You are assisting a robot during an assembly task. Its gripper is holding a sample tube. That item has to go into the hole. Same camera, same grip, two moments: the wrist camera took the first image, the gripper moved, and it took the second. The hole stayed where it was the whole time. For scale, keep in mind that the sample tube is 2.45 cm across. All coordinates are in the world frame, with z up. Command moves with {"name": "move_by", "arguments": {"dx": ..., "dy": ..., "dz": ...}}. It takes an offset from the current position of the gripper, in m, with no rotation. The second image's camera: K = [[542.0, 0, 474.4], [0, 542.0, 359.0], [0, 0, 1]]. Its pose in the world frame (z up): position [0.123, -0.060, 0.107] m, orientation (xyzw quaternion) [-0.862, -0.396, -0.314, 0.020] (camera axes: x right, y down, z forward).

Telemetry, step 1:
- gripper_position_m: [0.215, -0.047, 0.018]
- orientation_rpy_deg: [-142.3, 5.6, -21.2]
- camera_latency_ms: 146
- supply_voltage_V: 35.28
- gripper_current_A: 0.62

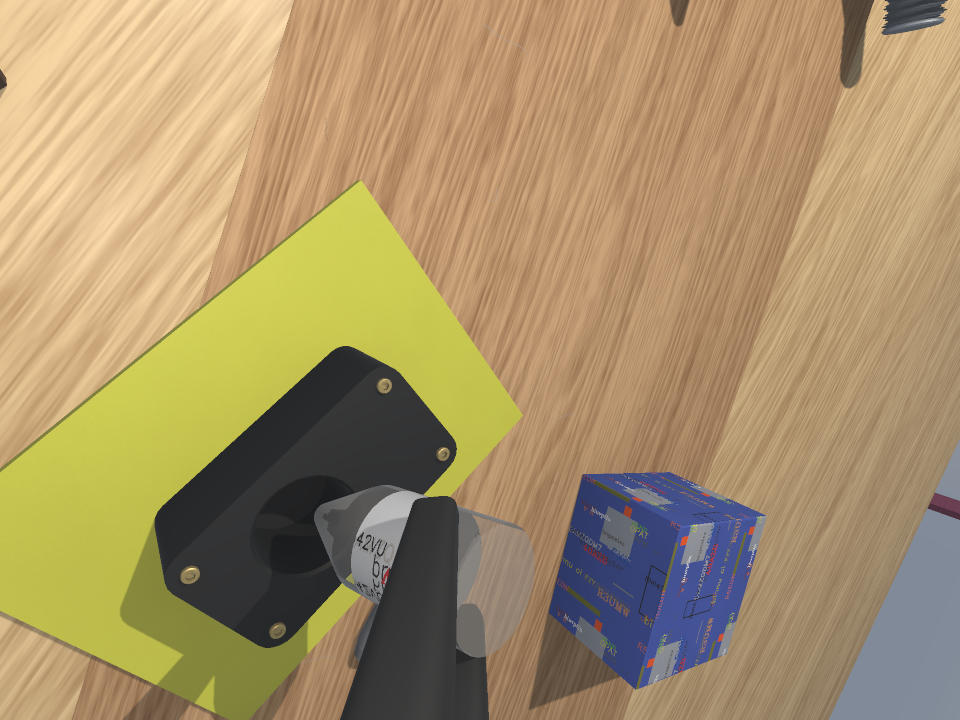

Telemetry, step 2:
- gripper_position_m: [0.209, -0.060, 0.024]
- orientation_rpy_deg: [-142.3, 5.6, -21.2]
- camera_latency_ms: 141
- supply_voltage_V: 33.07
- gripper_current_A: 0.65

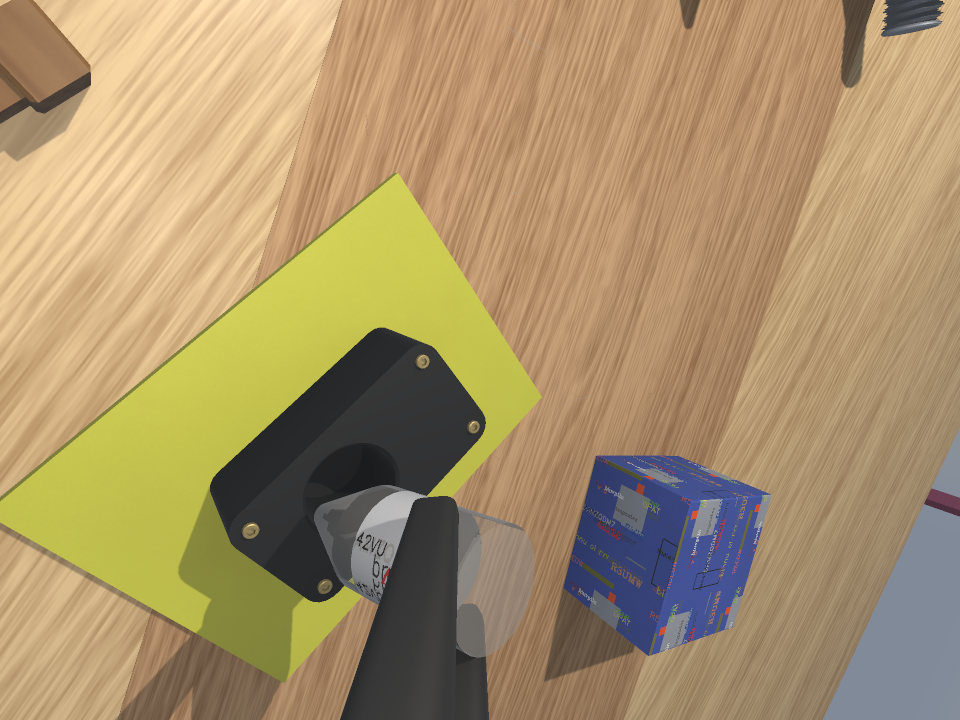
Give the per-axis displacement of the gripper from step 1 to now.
[-0.006, -0.013, 0.006]
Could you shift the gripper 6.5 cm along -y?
{"name": "move_by", "arguments": {"dx": 0.000, "dy": -0.065, "dz": 0.000}}
